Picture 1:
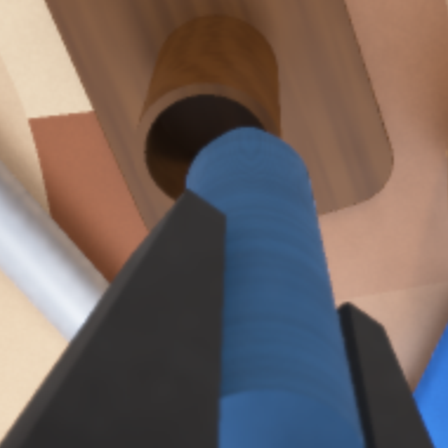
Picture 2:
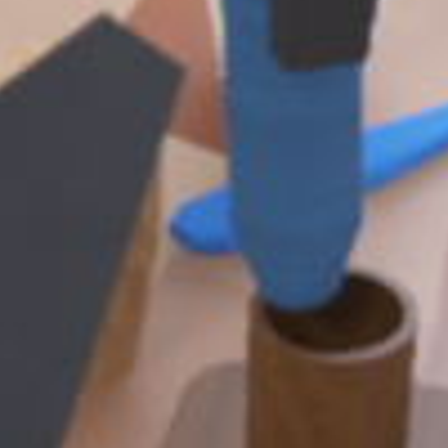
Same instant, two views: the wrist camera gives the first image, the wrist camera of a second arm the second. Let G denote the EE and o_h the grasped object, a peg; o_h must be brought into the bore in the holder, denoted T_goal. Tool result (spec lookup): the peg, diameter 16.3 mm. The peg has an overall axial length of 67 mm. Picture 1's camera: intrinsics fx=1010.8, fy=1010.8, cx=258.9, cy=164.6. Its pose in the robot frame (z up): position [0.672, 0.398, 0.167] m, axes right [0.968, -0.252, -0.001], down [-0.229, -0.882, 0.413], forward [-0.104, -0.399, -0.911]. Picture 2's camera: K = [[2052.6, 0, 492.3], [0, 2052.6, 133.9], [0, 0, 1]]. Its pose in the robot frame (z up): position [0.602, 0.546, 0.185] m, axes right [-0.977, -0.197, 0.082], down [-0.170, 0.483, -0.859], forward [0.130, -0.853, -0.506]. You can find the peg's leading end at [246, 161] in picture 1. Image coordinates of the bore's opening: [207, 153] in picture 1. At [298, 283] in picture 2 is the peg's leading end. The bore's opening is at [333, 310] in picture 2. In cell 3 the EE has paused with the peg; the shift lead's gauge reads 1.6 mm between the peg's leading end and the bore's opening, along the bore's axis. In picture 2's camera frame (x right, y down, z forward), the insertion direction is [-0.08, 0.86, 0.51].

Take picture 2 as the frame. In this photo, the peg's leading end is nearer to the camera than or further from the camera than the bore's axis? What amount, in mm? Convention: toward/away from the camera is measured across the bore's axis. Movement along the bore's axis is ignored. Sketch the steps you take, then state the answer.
Picture 2: tip at [298, 283], bore at [333, 310]
Picture 1: tip at [246, 161], bore at [207, 153]
Let g be the gap along the axis, d the offset away from picture 2's camera, and s the offset to the right in picture 2
s ≈ -4.6 mm
In picture 2 it looks 3.1 mm out along the axis: 0.81 g + 0.58 d + 0.01 s = 3.1
In picture 1 it looks 5.5 mm across the axis (right is positive): 0.59 d - 0.81 s = 5.5
Solving: g = 1.7 mm, d = 3.0 mm
Answer: 3.0 mm further
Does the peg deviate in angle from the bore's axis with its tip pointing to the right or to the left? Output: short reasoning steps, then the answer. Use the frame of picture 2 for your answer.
Tip at [298, 283]
20 mm back along its center line: [295, 147]
If it were straight, that would be at [303, 145]
The difference has a component of 8.4 px to the left
At about 8.43 px/mm, that's 8.4 / 8.43 = 1.0 mm
Its back end leans asin(1.0 / 20) = 3° that way, so its tip points to the right
Answer: right
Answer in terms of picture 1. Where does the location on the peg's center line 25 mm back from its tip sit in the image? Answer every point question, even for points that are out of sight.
[251, 241]
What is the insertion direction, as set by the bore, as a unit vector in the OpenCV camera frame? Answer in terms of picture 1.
[0.00, -0.41, 0.91]
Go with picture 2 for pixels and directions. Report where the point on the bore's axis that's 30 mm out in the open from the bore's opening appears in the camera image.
[344, 99]
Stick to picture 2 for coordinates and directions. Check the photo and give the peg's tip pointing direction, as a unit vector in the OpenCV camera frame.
[-0.03, 0.85, 0.53]
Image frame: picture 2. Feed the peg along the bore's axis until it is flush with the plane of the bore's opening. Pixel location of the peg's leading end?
[297, 294]
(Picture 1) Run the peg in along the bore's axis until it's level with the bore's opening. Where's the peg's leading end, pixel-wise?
[246, 157]
